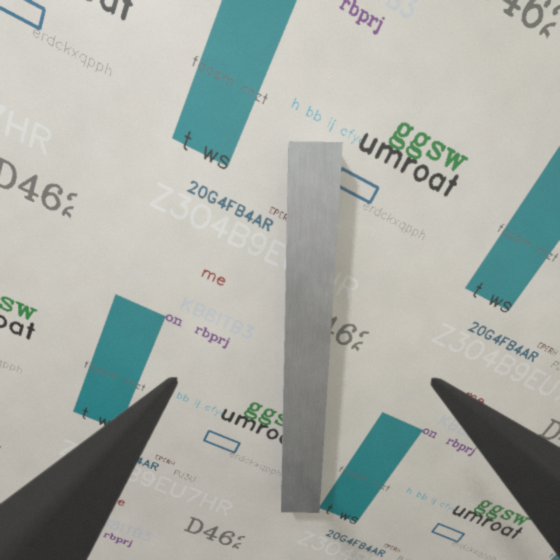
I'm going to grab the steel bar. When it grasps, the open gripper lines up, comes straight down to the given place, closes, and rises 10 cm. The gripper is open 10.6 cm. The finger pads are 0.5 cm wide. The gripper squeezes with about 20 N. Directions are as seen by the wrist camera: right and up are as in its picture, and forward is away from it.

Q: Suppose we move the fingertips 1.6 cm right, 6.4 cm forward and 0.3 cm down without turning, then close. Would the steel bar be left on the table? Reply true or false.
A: false
